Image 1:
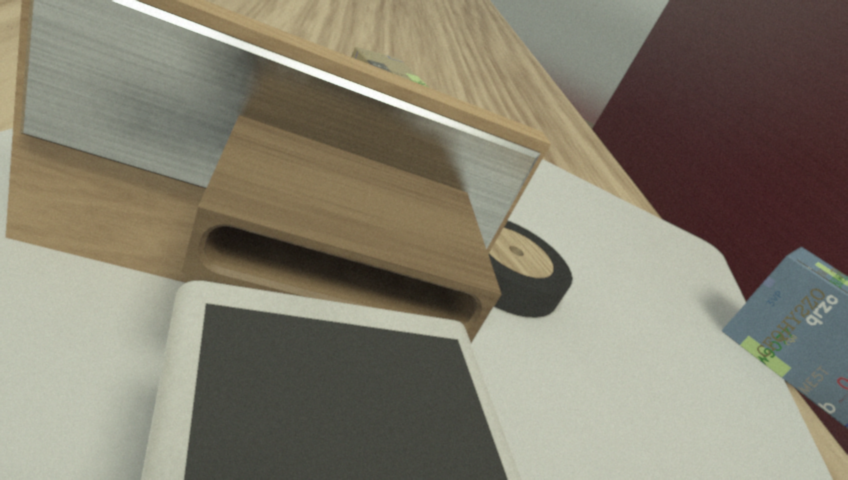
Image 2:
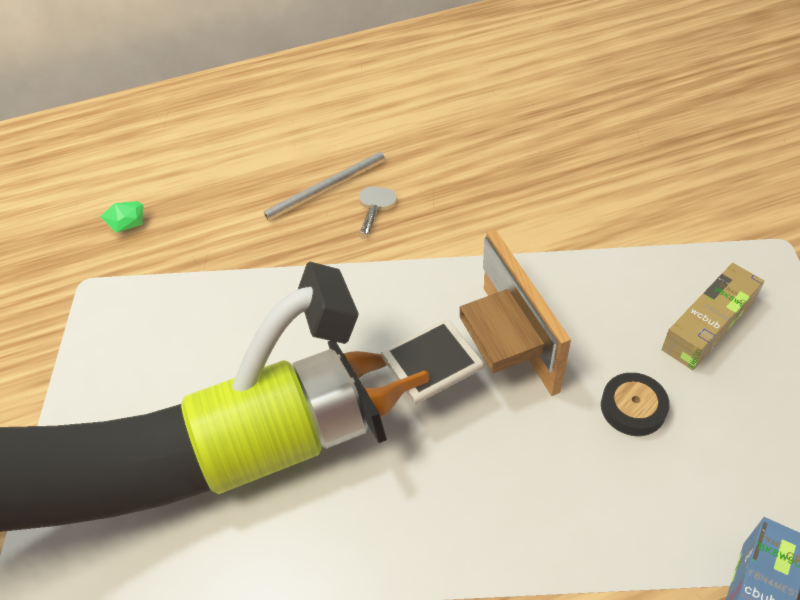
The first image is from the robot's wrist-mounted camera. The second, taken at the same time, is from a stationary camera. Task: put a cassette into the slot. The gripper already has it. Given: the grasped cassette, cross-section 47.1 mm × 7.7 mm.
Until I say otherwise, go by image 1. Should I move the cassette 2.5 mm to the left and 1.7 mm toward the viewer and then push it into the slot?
Not yet. That move goes the wrong way. Tilt the cassette's tail end 7° to the left and 2° toward the viewer, pivoting on its leading end. Shift the cassette 2.5 mm to the right and 1.7 mm toward the viewer. Then slide it straight in.

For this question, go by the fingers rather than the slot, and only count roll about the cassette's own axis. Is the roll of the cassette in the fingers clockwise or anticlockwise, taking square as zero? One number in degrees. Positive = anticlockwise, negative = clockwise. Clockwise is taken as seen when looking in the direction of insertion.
-25

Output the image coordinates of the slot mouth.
(348, 283)

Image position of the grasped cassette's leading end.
(332, 318)

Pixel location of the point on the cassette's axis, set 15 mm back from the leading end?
(341, 391)

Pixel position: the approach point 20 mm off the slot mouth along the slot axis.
(347, 369)

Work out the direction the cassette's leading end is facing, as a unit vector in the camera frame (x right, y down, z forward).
[-0.21, -0.58, 0.79]

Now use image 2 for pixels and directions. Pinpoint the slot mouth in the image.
(475, 339)

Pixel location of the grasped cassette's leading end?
(465, 342)

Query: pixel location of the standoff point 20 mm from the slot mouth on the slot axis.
(449, 349)

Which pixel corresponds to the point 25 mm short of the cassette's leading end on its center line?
(434, 358)

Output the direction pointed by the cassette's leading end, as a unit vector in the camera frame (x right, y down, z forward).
[0.87, -0.42, 0.27]

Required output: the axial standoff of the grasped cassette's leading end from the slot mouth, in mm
7.1

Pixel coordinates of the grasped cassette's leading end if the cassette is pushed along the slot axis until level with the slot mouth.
(474, 339)

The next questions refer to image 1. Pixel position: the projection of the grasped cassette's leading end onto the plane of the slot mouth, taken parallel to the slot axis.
(333, 291)

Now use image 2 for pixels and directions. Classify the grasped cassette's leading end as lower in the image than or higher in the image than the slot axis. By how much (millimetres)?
0.3 mm higher
